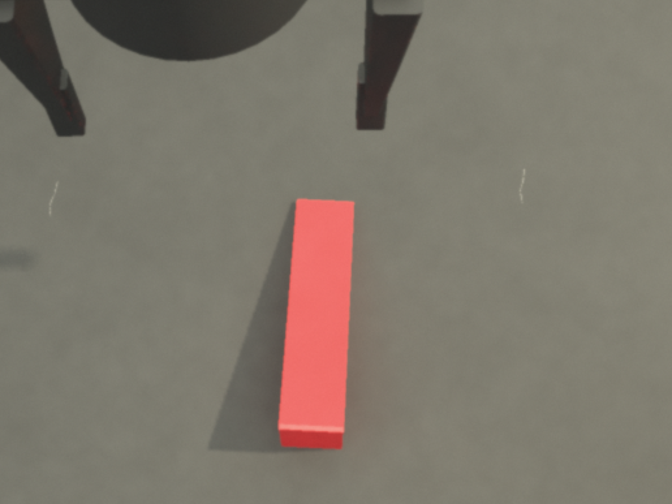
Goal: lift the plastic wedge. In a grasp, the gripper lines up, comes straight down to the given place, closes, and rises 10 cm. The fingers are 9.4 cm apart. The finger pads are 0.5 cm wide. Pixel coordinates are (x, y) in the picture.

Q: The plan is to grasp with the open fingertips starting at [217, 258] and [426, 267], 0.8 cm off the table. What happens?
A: It's held firmly, and lifts cleanly.
